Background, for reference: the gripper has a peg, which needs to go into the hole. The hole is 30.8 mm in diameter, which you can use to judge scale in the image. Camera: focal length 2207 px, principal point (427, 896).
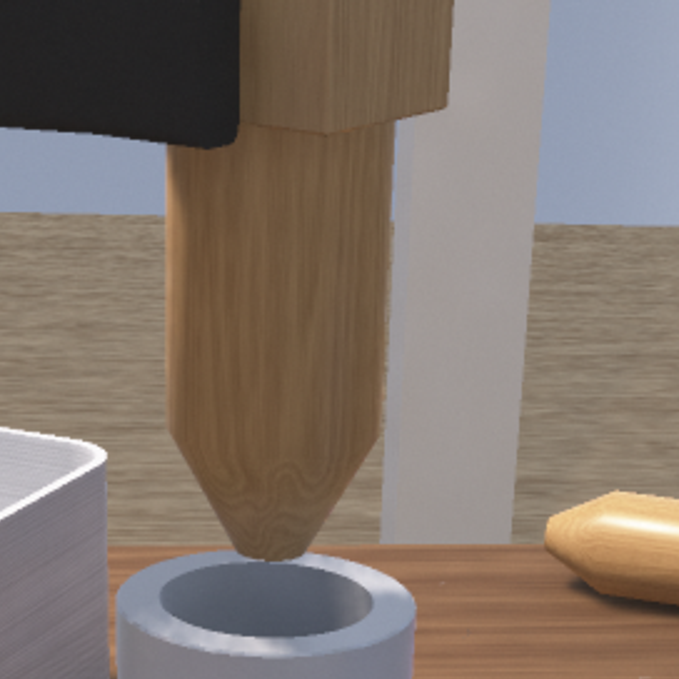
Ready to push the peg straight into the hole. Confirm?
Yes. It's lined up and straight, so push it straight in.

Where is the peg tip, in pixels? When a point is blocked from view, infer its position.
(270, 549)

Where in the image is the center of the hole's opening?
(266, 598)

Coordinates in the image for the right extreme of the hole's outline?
(373, 601)

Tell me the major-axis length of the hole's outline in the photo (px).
214

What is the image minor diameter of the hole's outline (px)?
75

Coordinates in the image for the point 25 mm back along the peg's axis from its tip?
(274, 374)

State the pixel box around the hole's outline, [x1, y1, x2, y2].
[159, 562, 373, 637]

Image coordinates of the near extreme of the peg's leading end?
(270, 561)

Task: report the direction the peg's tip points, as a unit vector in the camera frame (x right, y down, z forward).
[-0.06, 0.88, 0.46]

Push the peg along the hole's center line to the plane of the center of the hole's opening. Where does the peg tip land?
(269, 599)

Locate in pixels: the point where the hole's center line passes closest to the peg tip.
(267, 548)
